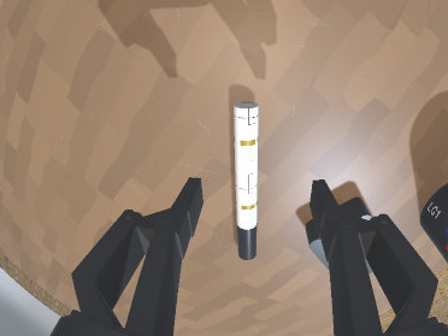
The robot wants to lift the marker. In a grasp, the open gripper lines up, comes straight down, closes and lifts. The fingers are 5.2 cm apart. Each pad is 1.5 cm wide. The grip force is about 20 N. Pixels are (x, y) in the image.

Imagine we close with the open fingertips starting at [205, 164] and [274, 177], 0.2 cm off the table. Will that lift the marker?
Yes
